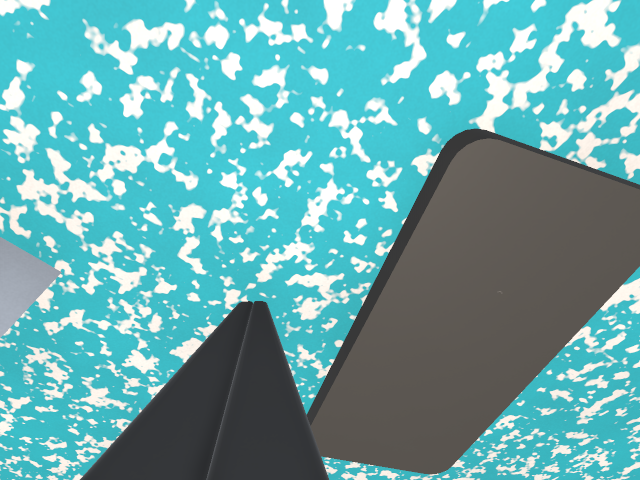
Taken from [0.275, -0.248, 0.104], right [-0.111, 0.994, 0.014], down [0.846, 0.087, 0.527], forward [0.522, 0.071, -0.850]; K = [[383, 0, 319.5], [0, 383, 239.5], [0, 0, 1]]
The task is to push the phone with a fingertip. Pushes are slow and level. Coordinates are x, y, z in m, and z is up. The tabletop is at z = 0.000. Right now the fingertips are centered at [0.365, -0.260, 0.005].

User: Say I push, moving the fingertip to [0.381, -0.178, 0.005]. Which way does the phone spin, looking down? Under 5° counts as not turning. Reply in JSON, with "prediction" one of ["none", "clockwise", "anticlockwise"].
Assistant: {"prediction": "none"}

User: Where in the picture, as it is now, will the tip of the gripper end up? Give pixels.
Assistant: [471, 354]

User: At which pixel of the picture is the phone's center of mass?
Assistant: [447, 348]

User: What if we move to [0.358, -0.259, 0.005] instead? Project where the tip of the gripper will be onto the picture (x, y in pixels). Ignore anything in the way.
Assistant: [257, 291]

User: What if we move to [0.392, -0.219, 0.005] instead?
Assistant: [358, 368]
